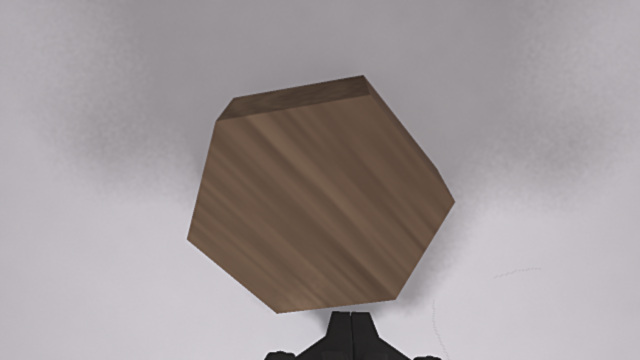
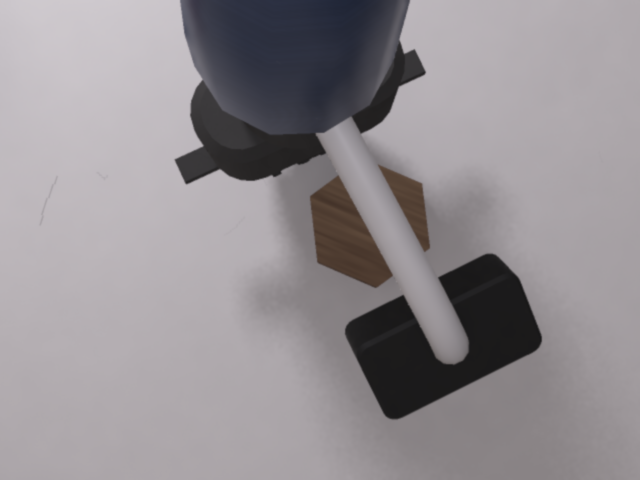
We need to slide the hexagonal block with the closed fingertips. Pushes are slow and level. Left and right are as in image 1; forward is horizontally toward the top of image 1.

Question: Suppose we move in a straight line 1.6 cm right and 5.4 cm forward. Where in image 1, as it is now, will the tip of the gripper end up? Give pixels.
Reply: (415, 197)

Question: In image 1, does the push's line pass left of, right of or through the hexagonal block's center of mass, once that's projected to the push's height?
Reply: Right of it

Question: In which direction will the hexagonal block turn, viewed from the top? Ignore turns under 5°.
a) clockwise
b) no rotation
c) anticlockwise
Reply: c
